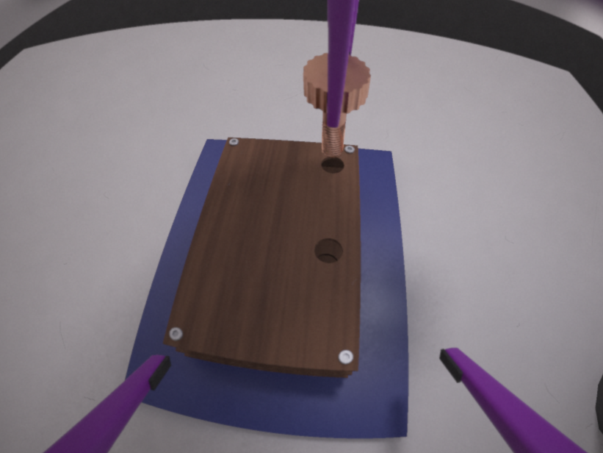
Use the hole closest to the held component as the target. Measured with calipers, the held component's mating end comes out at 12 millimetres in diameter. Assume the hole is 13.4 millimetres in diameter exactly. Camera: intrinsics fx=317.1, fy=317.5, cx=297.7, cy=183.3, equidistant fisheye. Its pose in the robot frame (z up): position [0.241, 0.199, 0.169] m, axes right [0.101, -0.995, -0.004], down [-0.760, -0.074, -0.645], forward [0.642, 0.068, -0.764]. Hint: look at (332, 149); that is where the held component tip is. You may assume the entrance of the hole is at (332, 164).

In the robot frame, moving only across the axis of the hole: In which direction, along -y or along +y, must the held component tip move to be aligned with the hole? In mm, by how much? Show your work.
Move right ≈ 1.1 mm, along [-0.05, -1.00, 0.00]
Move farther from the camera ≈ -0.1 mm, along [1.00, -0.05, 0.00]
y: 1.1 × -1.0 + -0.1 × -0.05 = -1.1 mm
Answer: 1.1 mm -y
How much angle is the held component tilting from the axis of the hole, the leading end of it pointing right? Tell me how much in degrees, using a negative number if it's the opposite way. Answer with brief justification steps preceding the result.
Leading end at (332, 149)
10 mm back along its center line: (333, 137)
If it were straight, that would be at (333, 135)
The difference has a component of 0.4 px left
At about 1.91 px/mm, that's 0.4 / 1.91 = 0.2 mm
Its tail end leans asin(0.2 / 10) = 1° that way, so its leading end points right
Answer: 1
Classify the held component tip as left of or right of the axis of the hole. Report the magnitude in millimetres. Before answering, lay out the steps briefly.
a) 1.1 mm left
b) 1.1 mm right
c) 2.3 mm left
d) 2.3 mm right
Leading end at (332, 149), hole at (332, 164)
Gap along the axis ≈ 11.8 mm
Pushed straight in, it lands at (330, 164)
Its miss has a component of 2.0 px left
Scale that way ≈ 1.74 px/mm
Offset = 2.0 / 1.74 = 1.1 mm
Answer: a
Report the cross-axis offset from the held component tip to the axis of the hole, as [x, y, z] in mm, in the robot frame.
[-0.2, -1.1, 0.0]
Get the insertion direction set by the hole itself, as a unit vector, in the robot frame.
[0.00, 0.00, -1.00]
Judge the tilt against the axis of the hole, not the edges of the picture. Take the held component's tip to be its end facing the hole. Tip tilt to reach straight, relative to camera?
8° toward the camera.
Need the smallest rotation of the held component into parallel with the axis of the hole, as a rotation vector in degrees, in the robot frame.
[1, 8, 0]
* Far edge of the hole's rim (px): (333, 156)
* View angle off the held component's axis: 39°
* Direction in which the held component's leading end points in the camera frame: [0.04, 0.53, 0.84]
